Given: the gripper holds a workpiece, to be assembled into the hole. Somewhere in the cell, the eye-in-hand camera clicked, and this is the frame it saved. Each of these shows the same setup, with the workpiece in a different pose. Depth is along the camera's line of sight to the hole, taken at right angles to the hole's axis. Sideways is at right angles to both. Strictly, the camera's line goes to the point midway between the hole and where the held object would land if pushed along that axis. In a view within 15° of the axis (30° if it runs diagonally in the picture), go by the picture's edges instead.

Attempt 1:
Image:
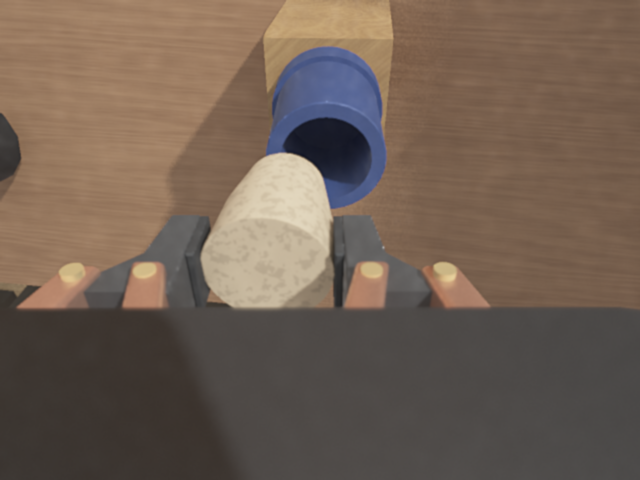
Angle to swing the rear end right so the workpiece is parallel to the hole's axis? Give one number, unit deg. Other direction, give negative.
2
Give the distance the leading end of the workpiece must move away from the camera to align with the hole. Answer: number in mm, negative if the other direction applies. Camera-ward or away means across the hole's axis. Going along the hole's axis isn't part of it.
-1

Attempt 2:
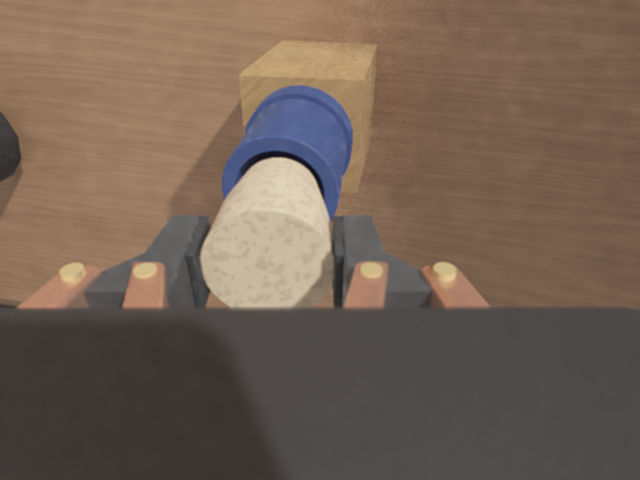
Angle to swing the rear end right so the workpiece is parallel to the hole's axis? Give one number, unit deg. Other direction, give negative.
-6
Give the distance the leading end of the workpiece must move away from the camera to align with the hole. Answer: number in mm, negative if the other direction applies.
7

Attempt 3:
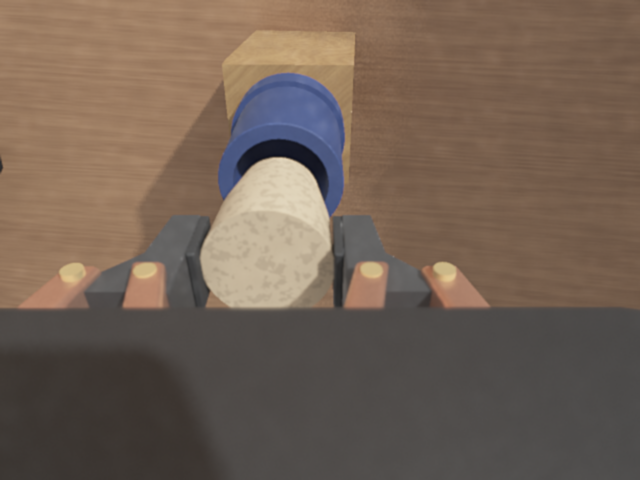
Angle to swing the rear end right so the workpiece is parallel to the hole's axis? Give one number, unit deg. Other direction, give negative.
0
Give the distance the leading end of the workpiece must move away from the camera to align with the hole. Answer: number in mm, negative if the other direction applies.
0

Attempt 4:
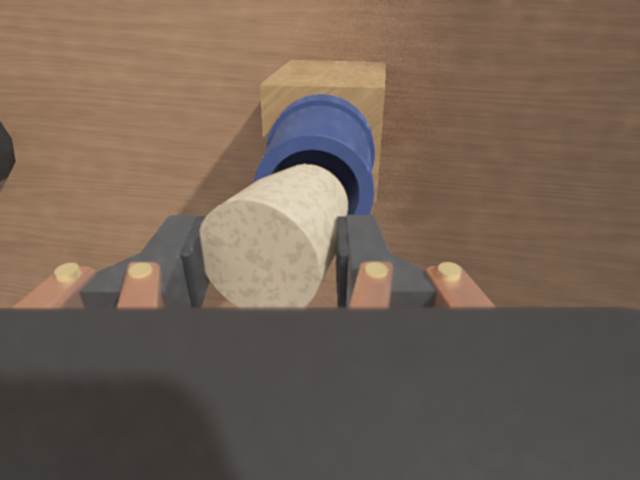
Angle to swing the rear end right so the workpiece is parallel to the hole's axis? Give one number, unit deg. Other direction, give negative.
16
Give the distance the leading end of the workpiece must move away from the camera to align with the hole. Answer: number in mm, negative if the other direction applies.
2

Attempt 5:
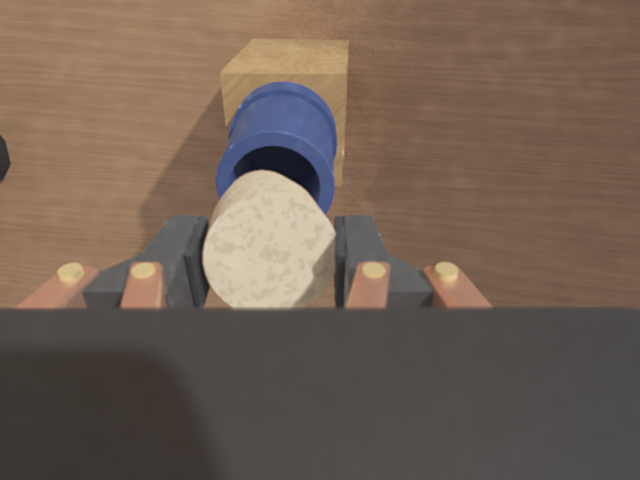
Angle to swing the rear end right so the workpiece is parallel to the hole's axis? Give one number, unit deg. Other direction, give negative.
-8

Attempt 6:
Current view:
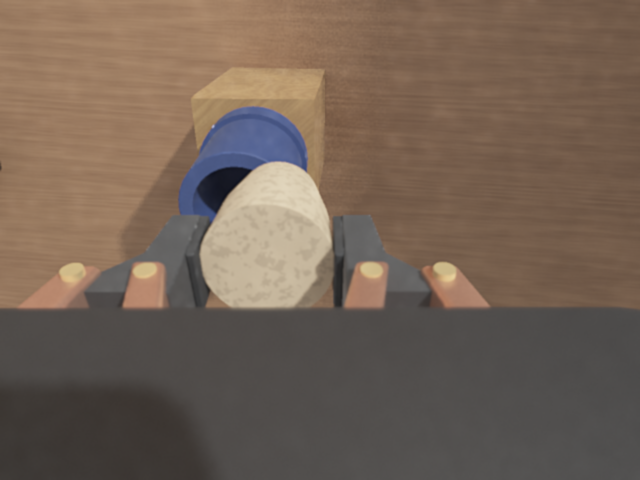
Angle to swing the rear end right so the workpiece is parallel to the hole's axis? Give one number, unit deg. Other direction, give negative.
0
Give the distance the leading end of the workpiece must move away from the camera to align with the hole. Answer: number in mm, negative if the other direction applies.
13

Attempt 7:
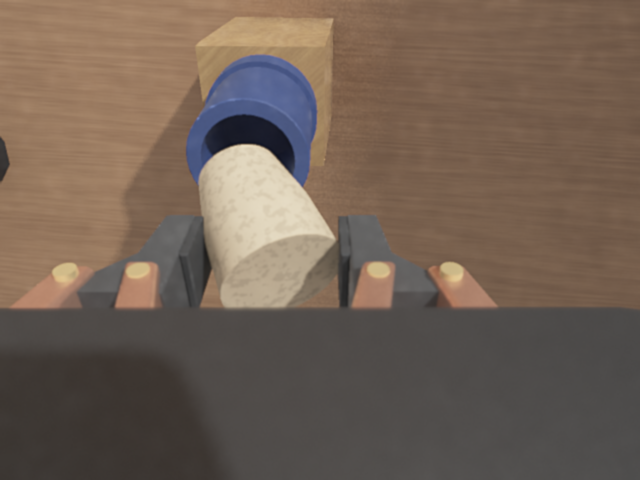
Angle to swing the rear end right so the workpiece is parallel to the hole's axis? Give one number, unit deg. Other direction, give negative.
-28
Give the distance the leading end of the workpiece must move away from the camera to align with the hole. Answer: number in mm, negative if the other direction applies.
2

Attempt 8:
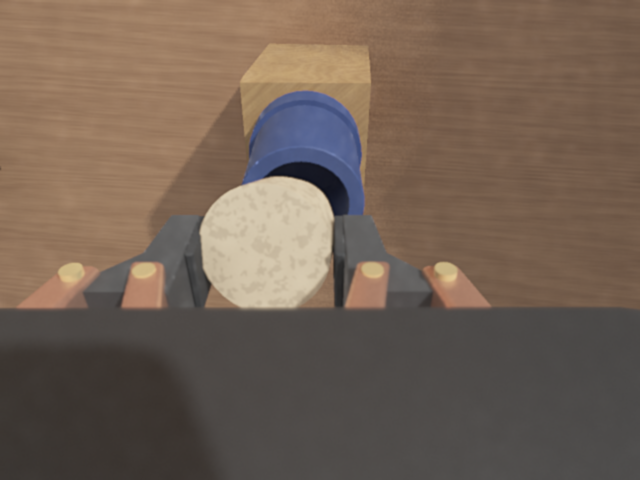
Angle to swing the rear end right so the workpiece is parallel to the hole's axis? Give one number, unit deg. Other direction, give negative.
10
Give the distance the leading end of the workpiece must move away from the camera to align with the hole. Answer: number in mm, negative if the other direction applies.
-2
